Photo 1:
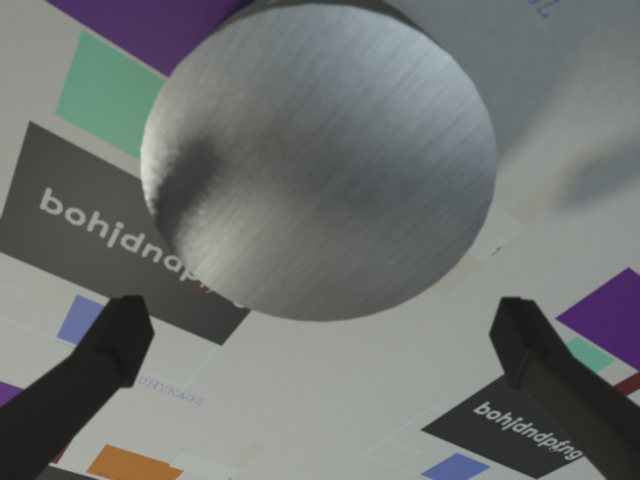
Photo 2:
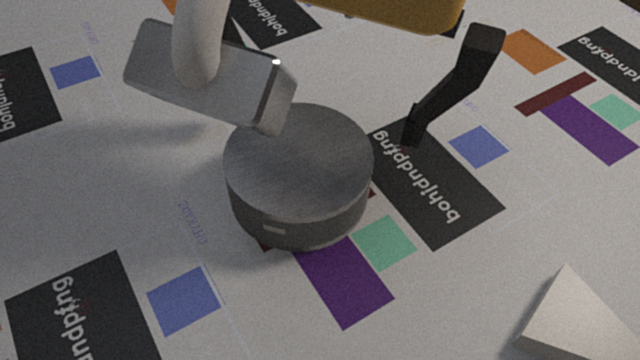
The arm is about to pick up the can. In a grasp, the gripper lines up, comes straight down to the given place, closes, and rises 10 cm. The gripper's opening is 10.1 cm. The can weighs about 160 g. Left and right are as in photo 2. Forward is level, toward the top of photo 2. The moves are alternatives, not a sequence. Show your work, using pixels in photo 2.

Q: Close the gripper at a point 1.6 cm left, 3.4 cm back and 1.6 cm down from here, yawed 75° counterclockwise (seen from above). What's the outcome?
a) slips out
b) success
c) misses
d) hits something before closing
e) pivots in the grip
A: Open fingertips: (234, 226) and (347, 123)
Their height above the table: 2.0 cm
Way in: clear.
The fingers overlap it by 1.5 cm from their tips.
Width at the pads: 8.4 cm
Once gripped, the pads press on it head-on.
Weight: about 160 g
Center of mass: (298, 173), 0.2 cm horizontally from the middle of where it's gripped
The pads can hold that.
Answer: b

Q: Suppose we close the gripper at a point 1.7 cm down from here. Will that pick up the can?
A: Open fingertips: (252, 105) and (399, 154)
Their height above the table: 2.0 cm
Way in: clear.
The fingers overlap it by 1.5 cm from their tips.
They meet a corner or a slope.
That's too steep for friction to hold.
Answer: No.
